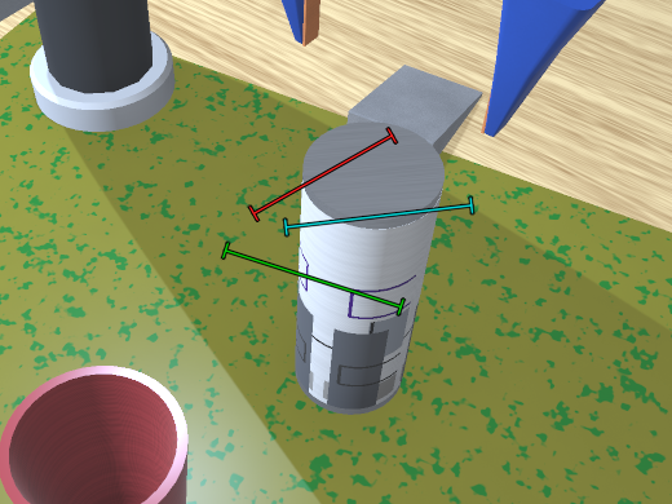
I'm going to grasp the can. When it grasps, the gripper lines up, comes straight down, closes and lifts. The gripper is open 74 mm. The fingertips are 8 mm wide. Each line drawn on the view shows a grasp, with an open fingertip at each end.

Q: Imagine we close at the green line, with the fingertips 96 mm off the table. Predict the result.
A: A finger catches its edge, and pushes it aside.
